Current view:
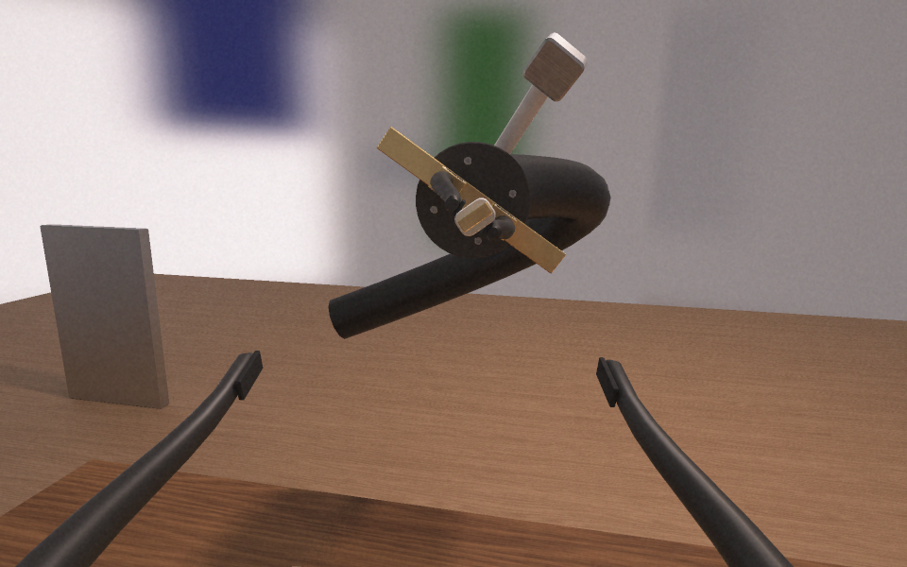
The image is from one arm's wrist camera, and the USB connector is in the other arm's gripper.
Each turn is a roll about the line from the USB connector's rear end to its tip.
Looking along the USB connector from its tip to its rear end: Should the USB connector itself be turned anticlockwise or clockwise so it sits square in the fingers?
anticlockwise
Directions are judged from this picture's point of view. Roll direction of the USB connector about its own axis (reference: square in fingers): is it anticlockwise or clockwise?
clockwise
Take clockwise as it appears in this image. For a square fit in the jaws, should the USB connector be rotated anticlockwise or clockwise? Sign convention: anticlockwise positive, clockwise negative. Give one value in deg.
+20
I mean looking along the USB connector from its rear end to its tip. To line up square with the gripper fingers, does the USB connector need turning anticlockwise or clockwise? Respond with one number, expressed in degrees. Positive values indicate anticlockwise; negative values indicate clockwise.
-20
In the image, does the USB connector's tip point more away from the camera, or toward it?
toward
